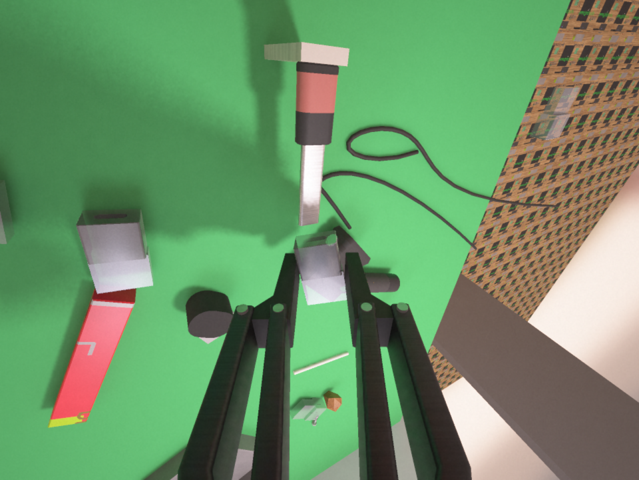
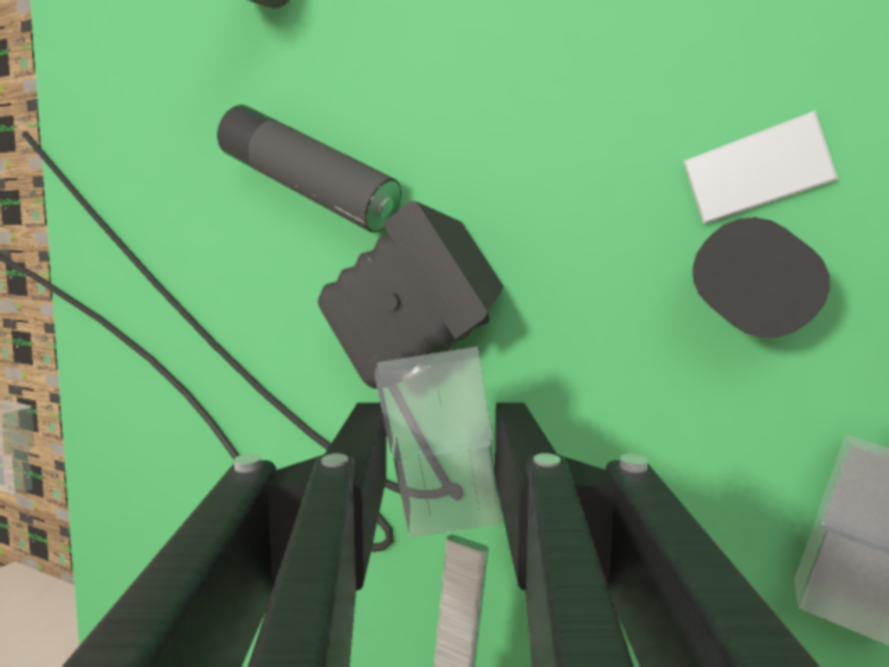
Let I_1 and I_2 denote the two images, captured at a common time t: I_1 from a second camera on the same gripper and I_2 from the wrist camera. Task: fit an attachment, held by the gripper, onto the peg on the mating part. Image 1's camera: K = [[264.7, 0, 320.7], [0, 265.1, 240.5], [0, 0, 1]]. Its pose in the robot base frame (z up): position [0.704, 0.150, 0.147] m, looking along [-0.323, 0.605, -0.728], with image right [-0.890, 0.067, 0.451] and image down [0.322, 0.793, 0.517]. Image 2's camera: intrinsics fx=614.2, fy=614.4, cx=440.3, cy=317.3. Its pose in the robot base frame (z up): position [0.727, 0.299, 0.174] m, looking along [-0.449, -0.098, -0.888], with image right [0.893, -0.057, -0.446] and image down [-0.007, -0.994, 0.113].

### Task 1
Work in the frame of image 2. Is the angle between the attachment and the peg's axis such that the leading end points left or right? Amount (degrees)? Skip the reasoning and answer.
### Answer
right, 14°
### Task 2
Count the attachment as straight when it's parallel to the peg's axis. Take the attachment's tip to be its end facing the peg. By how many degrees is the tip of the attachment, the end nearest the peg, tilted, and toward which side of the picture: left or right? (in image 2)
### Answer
14° to the right
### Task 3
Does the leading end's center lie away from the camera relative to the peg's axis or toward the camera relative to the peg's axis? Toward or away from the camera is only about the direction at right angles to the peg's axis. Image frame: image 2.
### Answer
toward
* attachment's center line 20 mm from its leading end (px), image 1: (321, 269)
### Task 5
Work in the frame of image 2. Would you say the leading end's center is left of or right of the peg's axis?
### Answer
left
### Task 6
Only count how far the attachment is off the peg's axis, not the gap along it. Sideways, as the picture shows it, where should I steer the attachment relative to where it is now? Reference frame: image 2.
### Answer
Further right
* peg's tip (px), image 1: (308, 223)
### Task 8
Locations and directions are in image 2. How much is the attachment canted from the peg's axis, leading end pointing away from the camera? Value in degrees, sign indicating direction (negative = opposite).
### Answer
7
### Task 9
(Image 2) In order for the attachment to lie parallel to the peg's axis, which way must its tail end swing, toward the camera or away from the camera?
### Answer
away
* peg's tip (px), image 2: (467, 543)
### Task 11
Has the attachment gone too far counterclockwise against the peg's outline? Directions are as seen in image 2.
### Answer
Yes
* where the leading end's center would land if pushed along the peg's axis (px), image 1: (316, 225)
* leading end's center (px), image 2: (454, 513)
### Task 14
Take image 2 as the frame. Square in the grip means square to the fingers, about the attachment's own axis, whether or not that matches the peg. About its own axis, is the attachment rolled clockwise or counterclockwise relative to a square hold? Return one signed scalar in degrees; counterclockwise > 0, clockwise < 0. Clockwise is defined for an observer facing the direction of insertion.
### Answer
0
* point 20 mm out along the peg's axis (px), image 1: (306, 253)
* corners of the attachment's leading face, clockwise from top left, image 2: (411, 504), (497, 491), (503, 524), (408, 538)
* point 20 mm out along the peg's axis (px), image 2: (475, 469)
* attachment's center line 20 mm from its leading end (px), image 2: (441, 441)
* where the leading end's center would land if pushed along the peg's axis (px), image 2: (451, 545)
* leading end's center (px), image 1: (315, 239)
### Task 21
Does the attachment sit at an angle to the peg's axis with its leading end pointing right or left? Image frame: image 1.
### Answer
left
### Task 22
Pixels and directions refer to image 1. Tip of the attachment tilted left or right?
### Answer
Left
